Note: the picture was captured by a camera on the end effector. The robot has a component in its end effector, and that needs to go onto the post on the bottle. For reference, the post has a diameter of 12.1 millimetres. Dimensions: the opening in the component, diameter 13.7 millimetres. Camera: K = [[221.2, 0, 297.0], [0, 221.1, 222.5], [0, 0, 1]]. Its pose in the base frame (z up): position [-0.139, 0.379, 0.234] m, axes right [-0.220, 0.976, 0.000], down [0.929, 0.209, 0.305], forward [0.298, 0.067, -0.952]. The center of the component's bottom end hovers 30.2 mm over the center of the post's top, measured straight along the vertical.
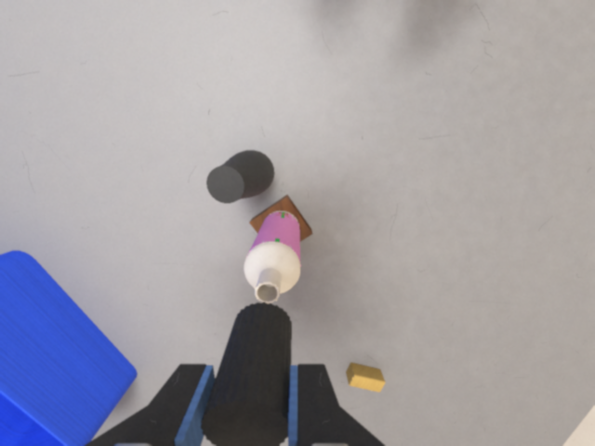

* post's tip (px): (267, 293)
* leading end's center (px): (263, 325)
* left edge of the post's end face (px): (254, 290)
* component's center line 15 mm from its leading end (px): (256, 368)
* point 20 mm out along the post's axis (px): (260, 324)
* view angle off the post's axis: 36°
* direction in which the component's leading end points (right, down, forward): [-0.01, -0.36, 0.93]
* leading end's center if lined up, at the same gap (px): (255, 345)
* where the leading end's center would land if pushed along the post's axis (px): (272, 276)
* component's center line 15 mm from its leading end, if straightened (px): (255, 366)
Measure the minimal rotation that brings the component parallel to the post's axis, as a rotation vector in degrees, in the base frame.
[1, -3, 0]
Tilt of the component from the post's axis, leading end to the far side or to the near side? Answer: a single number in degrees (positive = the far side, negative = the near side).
-3
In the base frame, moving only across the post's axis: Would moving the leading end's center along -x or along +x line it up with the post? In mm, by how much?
9.3 mm +x
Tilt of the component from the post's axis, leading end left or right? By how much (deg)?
1° left
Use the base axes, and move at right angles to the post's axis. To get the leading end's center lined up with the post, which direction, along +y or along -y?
-y
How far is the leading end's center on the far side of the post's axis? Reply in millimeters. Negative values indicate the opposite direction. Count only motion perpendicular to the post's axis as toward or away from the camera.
-9.3
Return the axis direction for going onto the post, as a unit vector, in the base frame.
[0.00, 0.00, -1.00]
